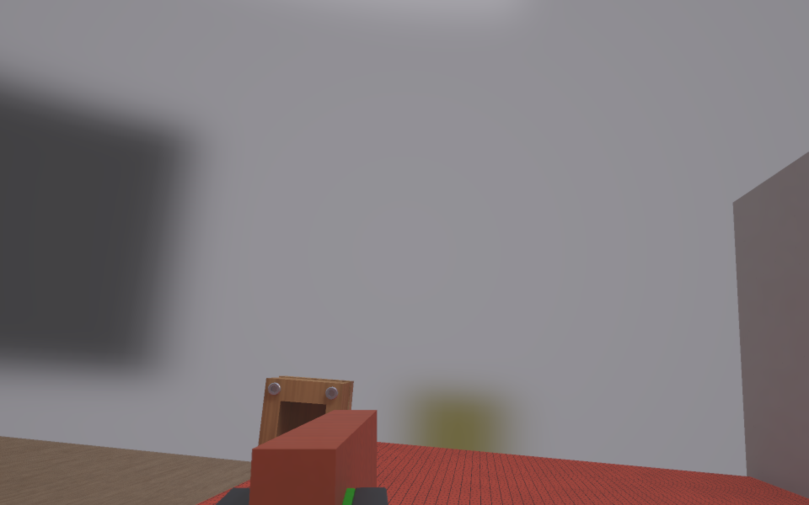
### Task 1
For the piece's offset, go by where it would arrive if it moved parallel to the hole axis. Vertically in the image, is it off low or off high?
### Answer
High
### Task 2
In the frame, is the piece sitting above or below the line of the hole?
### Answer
Above
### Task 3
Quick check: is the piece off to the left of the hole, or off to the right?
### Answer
It's off to the right.
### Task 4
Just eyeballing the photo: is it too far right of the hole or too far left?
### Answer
It's too far right.
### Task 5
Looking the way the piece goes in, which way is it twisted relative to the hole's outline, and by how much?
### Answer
Counterclockwise, 4°
